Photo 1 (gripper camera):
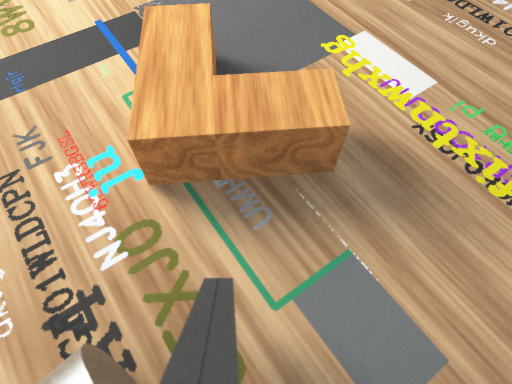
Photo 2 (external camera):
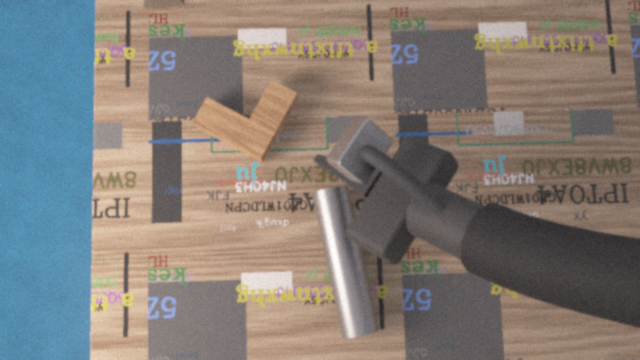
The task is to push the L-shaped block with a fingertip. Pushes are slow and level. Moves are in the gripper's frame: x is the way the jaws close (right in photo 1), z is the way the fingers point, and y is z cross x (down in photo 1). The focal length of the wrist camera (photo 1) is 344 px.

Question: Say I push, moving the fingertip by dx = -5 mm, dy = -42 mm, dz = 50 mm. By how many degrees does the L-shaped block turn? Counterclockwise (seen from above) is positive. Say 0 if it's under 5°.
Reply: 0
